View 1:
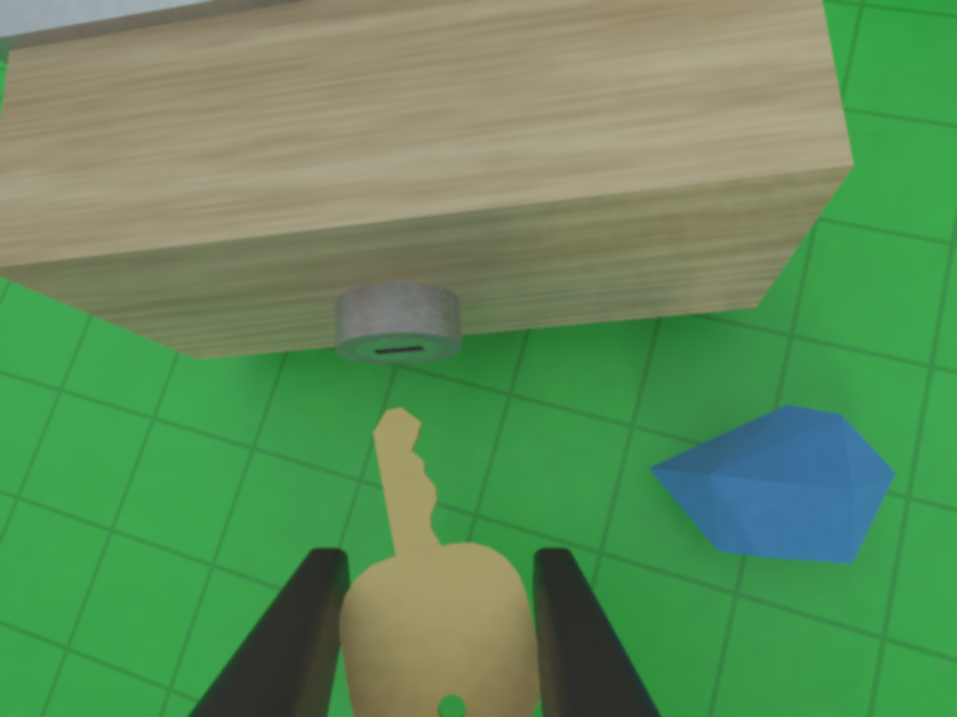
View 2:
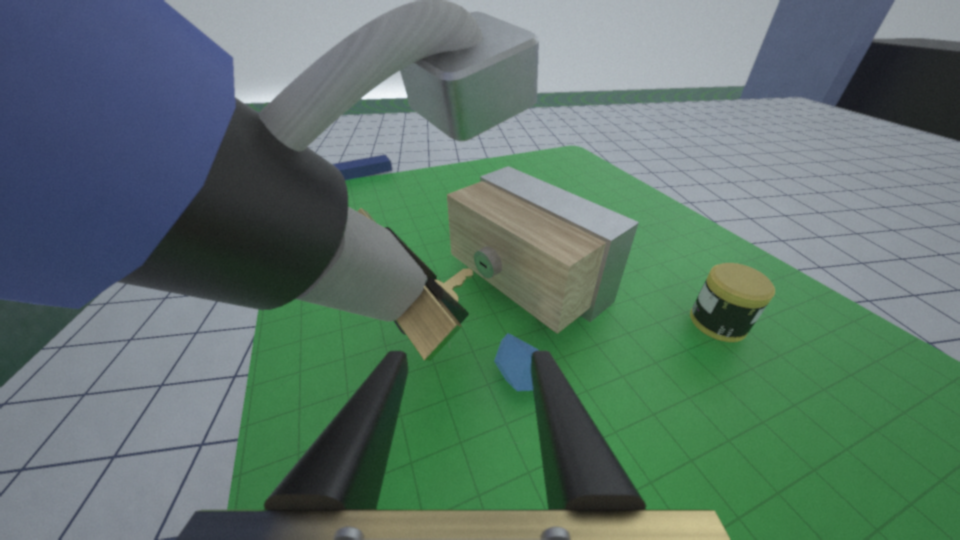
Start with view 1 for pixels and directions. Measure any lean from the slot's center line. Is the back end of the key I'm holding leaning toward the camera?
Yes.
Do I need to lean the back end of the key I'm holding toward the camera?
No.
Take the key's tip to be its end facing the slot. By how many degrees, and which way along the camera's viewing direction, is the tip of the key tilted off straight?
3° away from the camera
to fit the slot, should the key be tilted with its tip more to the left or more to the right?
right
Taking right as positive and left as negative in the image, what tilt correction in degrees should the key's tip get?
10°
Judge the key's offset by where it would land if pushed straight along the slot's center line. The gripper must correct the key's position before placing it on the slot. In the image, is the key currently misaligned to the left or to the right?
To the left
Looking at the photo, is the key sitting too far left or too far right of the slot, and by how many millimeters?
Too far left, 1 mm
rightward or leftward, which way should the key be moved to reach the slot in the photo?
rightward
